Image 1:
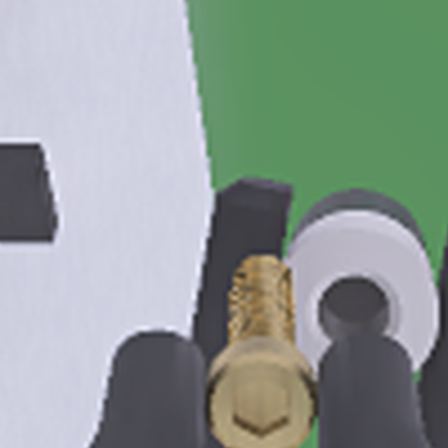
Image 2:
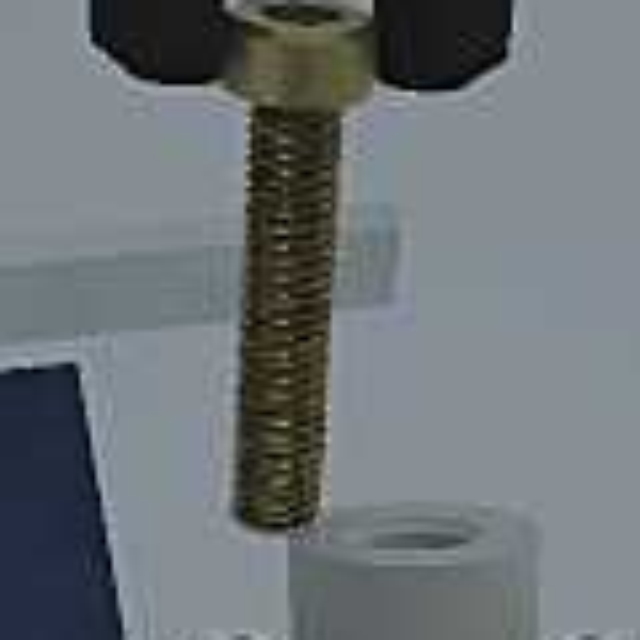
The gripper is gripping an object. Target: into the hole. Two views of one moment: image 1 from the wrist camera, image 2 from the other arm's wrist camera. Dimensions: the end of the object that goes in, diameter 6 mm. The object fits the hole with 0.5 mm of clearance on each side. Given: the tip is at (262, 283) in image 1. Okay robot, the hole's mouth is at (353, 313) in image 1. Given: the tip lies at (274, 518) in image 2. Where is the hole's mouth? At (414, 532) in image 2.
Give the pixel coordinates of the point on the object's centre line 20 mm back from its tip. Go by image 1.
(262, 354)
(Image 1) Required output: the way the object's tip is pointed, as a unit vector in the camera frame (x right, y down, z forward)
[0.02, -0.33, 0.94]
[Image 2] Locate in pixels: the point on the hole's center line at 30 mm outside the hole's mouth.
(411, 54)
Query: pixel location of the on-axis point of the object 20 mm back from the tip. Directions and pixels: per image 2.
(290, 222)
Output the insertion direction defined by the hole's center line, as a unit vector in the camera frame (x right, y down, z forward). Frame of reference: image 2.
[0.01, 0.95, 0.30]
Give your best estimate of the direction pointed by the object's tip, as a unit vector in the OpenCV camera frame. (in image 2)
[-0.07, 0.88, 0.47]
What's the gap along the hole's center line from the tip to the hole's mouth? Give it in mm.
1 mm
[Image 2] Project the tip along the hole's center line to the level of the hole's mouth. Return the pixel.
(274, 527)
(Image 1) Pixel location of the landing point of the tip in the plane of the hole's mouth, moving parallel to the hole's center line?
(263, 282)
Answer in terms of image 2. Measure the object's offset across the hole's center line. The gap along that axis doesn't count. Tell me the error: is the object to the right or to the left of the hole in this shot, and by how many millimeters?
To the left, 9 millimeters
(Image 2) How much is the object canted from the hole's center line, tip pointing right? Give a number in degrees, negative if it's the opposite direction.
-4
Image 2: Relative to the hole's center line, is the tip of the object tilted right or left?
left
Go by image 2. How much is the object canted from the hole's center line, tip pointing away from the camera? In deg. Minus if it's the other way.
11
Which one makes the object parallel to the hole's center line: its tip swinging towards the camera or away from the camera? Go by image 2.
towards
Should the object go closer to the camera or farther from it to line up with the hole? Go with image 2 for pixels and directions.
Closer
